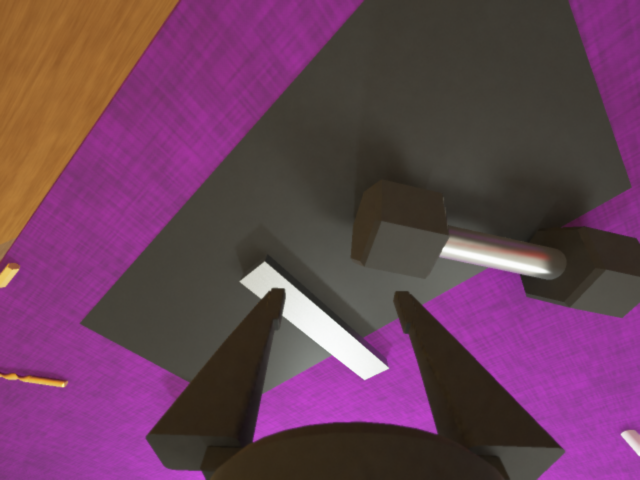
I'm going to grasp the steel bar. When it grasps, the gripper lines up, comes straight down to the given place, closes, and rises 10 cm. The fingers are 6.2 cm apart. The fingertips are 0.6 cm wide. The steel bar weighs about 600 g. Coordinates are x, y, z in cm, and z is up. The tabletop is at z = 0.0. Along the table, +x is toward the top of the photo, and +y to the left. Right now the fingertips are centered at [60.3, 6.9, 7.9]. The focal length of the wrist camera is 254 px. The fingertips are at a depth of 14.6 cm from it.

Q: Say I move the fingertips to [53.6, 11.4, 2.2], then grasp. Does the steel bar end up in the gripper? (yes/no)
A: no

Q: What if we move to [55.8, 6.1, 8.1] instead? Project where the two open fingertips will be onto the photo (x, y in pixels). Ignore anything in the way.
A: [302, 348] and [397, 350]

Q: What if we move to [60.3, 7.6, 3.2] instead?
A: [285, 249] and [369, 251]

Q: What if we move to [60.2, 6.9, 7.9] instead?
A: [286, 293] and [393, 296]
